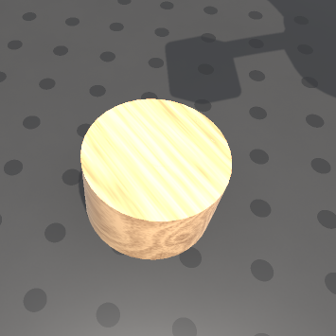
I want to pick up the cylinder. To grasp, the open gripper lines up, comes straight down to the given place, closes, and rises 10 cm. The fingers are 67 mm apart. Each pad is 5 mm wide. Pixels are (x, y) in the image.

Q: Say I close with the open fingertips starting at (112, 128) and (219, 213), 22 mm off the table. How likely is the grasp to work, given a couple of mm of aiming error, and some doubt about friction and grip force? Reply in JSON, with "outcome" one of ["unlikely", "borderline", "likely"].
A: {"outcome": "likely"}
